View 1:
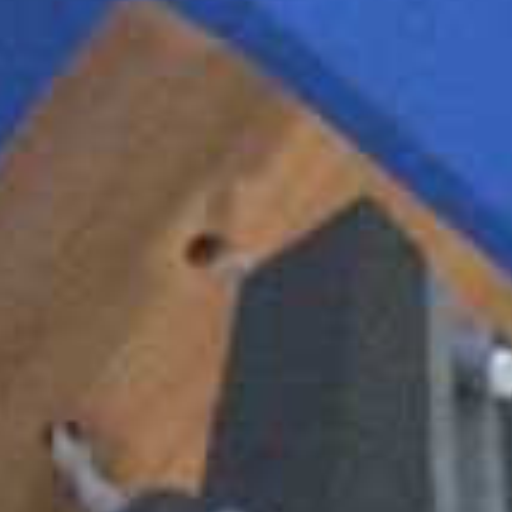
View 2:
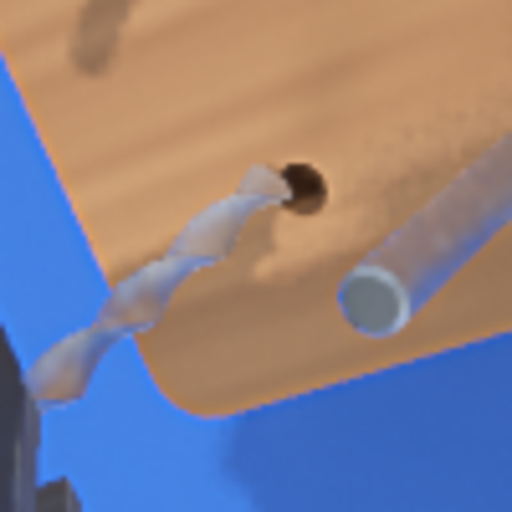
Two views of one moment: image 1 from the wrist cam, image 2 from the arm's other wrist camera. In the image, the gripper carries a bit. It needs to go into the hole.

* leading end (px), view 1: [226, 266]
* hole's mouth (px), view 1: [204, 252]
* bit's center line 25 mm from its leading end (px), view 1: [334, 308]
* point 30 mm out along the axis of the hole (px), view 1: [328, 369]
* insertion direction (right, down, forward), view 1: [-0.45, -0.38, 0.81]
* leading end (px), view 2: [271, 181]
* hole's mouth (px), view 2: [300, 189]
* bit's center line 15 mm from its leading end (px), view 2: [153, 290]
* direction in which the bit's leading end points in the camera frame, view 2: [0.56, -0.42, 0.71]
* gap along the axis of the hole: 2.5 mm
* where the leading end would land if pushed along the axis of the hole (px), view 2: [286, 170]
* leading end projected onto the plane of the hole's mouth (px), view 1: [217, 257]

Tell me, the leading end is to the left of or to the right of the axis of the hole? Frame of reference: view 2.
left

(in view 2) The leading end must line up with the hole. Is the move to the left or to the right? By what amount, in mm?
1.1 mm right

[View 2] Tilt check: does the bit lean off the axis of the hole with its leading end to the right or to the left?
right

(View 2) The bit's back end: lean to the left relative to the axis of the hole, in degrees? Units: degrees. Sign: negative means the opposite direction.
5

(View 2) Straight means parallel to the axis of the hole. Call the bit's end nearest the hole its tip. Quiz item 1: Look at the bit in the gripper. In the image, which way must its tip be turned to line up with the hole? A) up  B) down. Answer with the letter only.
B

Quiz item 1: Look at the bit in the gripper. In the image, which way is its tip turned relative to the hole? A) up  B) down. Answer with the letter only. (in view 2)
A

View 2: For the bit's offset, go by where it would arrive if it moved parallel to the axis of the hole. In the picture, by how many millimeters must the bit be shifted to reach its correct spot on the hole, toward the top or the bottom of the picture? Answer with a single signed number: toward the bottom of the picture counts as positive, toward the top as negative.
+1.2 mm

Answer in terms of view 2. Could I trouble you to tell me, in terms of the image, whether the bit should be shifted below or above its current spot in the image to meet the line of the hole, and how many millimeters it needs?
Below, 1.2 mm
